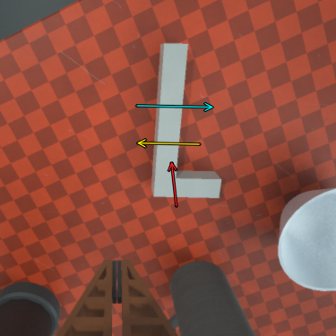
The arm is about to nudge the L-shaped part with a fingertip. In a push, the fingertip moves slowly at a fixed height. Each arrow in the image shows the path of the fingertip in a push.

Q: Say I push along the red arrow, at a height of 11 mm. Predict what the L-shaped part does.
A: It slides along with almost no turn.
